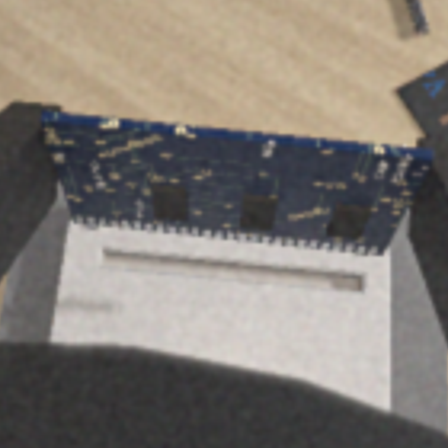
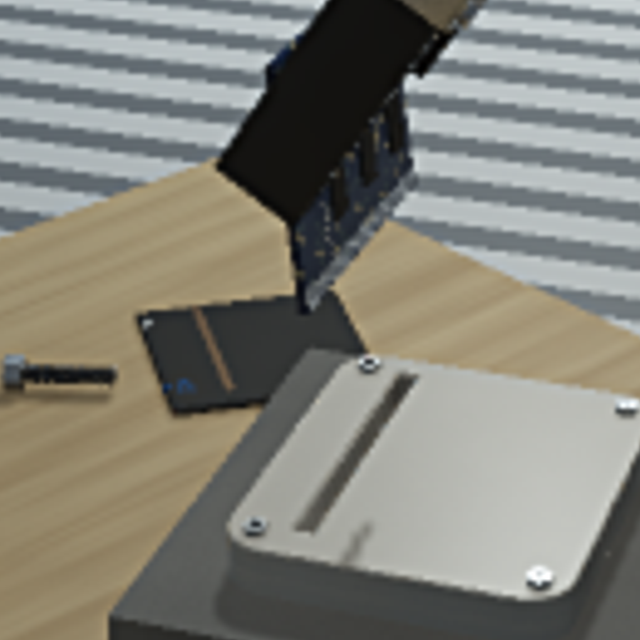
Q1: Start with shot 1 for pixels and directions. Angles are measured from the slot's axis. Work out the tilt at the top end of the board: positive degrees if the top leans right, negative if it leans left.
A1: +2°

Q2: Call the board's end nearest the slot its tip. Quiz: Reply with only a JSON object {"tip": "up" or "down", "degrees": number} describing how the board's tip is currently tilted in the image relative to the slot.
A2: {"tip": "down", "degrees": 7}

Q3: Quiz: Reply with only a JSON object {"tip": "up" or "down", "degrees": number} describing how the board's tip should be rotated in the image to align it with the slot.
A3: {"tip": "up", "degrees": 7}

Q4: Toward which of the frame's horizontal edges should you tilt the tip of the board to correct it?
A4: Toward the top edge
